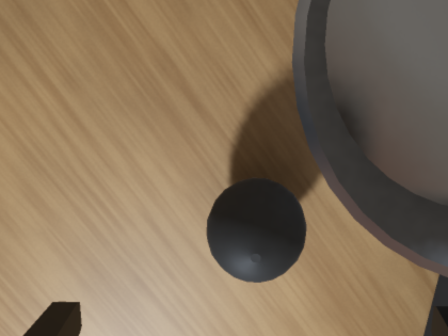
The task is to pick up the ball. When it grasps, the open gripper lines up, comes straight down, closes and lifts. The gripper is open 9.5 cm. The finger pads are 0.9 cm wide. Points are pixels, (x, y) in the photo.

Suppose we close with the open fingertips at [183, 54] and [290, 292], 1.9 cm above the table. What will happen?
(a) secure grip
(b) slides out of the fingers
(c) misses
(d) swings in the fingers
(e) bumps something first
a
